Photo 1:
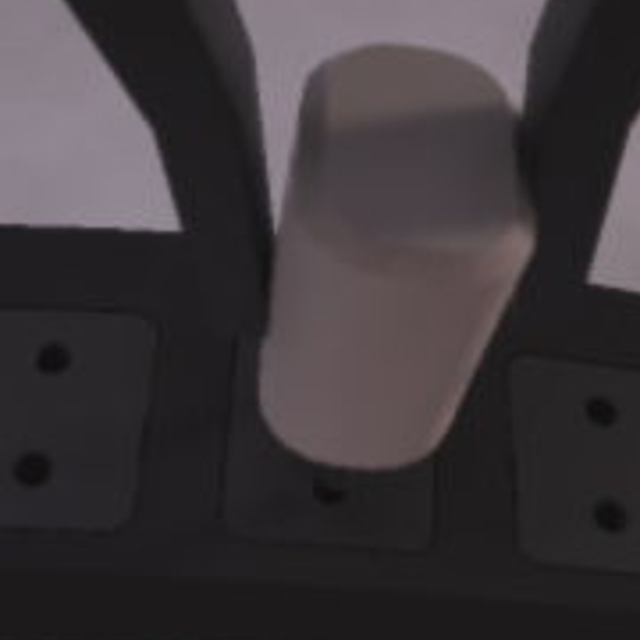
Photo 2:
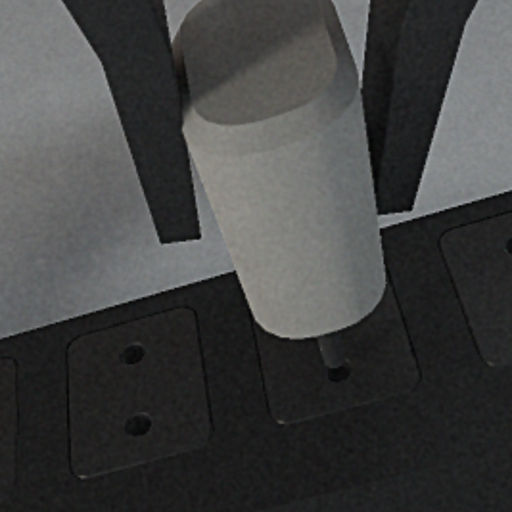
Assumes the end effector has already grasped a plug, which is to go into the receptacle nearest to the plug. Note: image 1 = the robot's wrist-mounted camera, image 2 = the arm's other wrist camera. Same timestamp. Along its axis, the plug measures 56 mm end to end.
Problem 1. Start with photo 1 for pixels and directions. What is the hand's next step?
It's lined up and straight, so guide it straight in.
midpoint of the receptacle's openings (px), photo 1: (332, 430)
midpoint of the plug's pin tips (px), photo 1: (336, 420)
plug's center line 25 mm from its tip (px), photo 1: (366, 315)
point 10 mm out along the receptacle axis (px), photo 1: (343, 393)
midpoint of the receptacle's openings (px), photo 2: (329, 334)
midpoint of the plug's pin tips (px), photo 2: (326, 324)
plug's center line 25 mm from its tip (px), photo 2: (301, 226)
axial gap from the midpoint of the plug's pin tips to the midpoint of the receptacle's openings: 2.9 mm
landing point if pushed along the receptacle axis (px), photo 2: (328, 333)
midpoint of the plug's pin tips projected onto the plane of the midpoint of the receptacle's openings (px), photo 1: (333, 431)
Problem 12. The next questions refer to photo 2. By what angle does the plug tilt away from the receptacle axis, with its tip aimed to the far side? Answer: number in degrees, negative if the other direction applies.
0.0
